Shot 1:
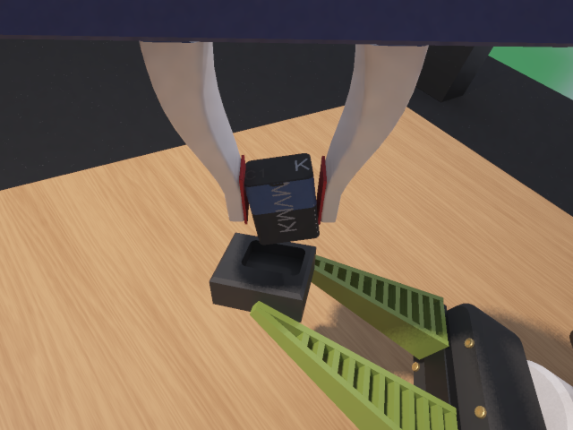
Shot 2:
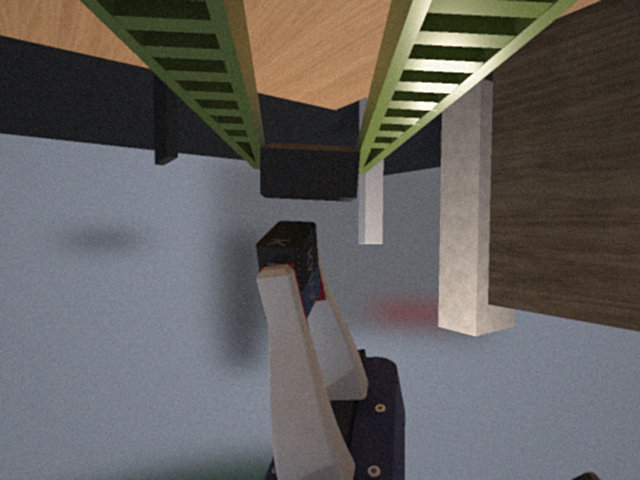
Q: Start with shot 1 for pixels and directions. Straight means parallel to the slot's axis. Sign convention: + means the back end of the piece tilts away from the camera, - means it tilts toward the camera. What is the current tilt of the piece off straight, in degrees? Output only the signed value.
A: -4

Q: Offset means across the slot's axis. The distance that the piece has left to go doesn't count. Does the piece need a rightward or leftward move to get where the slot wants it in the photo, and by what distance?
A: Leftward, 6.1 mm

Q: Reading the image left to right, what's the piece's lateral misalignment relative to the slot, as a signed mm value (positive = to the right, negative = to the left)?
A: +6.1 mm

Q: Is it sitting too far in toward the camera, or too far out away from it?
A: Too far out away from it

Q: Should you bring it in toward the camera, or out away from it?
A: In toward the camera

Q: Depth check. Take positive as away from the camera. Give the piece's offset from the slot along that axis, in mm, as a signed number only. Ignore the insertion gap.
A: +2.6

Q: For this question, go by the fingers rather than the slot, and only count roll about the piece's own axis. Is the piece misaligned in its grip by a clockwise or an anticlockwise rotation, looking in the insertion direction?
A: Anticlockwise

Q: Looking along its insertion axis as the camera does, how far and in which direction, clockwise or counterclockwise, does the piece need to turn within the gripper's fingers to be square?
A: It needs to turn 3° clockwise in the fingers.

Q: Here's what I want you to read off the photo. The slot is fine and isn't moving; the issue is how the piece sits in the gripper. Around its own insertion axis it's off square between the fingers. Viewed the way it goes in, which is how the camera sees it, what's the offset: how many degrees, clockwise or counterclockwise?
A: 3 degrees counterclockwise

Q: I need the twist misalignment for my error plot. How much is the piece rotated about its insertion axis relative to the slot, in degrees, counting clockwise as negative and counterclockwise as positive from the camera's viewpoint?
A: 16°

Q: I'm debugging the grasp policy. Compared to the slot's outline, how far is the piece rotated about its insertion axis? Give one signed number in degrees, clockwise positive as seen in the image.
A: -16°

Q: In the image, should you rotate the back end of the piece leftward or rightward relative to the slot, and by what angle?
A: Rightward, 8°

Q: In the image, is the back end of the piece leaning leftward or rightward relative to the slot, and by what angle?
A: Leftward, 8°
